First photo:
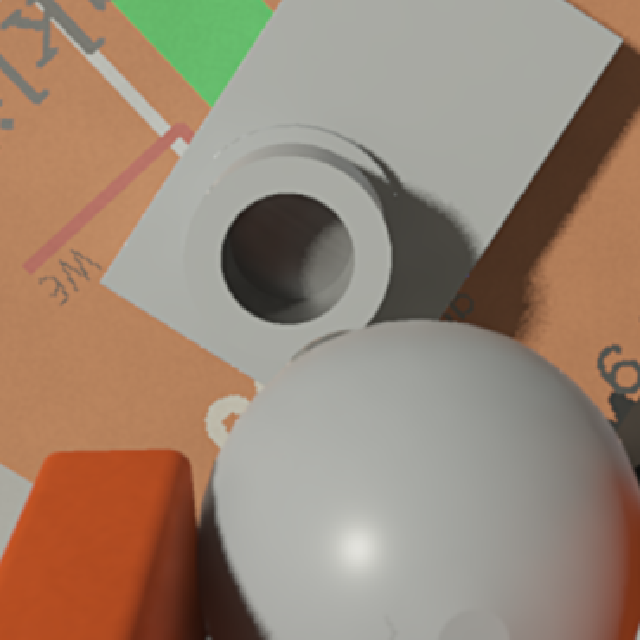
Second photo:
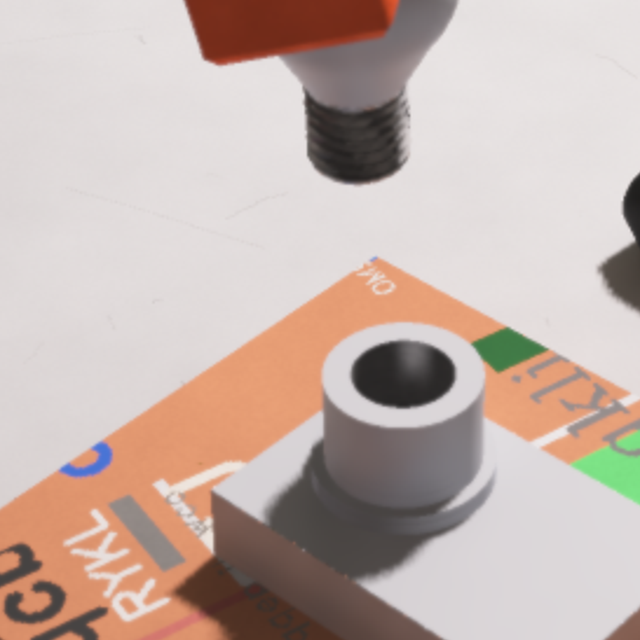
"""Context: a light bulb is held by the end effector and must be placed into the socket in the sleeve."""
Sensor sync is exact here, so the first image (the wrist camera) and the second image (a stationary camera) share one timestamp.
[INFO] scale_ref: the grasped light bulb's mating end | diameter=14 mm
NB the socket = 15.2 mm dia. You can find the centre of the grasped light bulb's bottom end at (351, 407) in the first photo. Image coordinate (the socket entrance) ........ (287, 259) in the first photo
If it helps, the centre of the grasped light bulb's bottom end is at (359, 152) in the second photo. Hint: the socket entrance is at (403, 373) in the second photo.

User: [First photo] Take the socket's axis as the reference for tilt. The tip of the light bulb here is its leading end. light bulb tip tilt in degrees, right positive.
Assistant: -8

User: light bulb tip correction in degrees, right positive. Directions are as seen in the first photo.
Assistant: 8

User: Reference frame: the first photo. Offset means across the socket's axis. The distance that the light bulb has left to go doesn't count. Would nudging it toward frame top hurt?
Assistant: No

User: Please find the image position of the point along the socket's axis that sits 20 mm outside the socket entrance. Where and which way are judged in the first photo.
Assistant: (280, 296)

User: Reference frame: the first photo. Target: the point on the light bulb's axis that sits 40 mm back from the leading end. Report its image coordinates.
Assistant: (453, 607)

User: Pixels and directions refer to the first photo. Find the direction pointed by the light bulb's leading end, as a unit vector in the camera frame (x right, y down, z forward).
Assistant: [-0.18, -0.08, 0.98]

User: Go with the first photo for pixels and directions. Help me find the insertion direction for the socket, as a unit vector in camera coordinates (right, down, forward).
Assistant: [-0.04, -0.08, 1.00]

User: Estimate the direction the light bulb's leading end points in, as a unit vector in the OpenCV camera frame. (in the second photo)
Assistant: [0.00, 0.78, 0.62]

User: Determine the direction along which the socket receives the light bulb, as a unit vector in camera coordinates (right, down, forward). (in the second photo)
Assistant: [-0.01, 0.86, 0.51]

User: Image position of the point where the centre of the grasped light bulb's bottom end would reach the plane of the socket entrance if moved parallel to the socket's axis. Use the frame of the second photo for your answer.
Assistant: (363, 401)

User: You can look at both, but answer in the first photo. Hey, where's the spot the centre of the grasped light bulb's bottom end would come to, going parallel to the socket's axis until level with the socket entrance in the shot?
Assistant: (348, 299)

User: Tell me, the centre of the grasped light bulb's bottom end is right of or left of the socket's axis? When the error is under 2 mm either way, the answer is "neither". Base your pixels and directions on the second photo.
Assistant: left

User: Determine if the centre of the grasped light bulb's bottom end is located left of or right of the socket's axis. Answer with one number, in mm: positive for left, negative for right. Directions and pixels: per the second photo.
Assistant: 5.7

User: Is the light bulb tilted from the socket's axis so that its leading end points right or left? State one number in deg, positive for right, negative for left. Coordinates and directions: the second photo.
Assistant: 1
